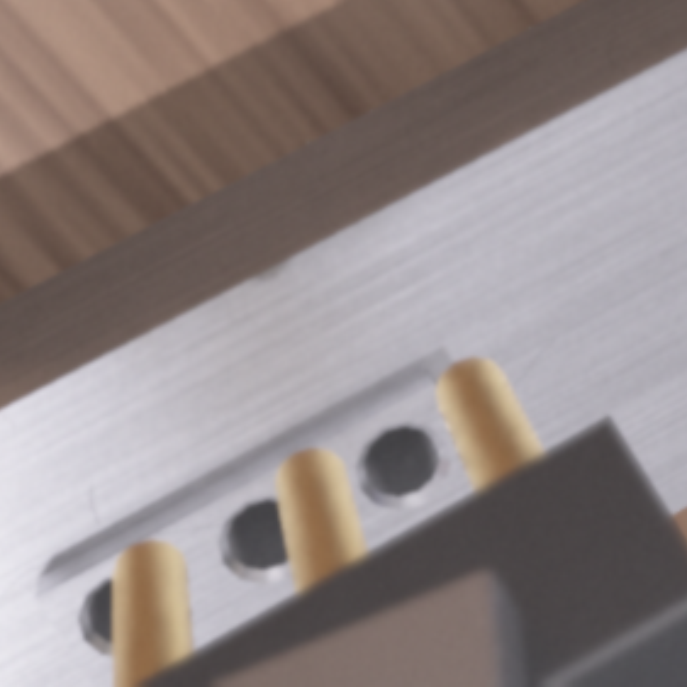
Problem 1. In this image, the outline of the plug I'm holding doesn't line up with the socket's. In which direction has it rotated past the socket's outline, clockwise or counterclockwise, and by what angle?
Counterclockwise, 3°.
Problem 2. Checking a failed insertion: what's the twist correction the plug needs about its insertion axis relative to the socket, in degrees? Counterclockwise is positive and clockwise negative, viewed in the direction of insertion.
-3°
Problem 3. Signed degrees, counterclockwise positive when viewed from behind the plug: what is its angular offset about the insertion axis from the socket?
+3
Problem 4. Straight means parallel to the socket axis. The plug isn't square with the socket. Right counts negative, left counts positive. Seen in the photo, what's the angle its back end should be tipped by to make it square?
-2°
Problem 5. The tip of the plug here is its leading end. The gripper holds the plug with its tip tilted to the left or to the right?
The tip is tilted to the right.
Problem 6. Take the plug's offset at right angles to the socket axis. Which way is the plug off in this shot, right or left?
It's off to the right.
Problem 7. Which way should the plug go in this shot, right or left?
It should go left.
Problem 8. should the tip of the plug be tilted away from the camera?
yes
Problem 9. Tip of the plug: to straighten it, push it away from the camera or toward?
Away
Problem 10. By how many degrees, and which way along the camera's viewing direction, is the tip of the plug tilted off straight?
2° toward the camera
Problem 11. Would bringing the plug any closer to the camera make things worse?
Yes
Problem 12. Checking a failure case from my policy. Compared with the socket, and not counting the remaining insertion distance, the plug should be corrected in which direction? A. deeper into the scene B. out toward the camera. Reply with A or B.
A
